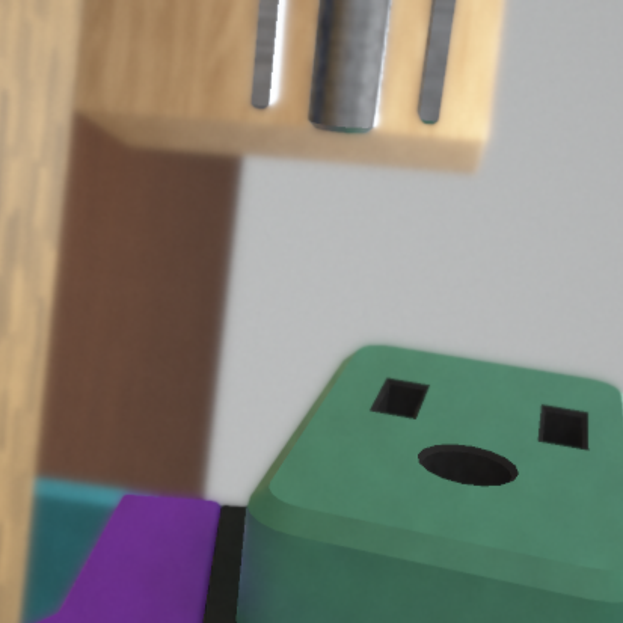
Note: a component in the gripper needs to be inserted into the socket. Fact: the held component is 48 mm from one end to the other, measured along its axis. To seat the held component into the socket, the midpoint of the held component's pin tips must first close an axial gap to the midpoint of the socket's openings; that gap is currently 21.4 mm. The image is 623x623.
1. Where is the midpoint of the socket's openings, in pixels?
(474, 434)
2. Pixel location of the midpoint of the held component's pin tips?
(342, 120)
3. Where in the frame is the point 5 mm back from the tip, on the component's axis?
(350, 49)
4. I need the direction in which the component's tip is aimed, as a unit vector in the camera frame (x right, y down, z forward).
[-0.07, 0.94, 0.34]
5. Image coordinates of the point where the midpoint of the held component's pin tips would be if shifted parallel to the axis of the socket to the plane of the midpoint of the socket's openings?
(312, 392)
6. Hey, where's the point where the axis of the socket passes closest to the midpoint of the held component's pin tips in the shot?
(524, 145)
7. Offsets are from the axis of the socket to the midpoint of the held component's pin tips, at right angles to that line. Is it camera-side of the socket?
No.
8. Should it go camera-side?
Yes.
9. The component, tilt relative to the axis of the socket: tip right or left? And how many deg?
0°
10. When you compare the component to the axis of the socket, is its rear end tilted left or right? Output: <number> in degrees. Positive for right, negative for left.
0
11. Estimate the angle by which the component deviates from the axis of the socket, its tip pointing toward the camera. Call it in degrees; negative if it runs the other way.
0
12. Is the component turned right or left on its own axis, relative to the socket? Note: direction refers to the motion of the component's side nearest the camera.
Right
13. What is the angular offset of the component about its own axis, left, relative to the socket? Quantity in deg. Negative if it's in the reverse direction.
-10
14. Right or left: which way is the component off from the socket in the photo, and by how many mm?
Left, 13 mm
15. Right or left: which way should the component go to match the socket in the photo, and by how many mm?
Right, 13 mm
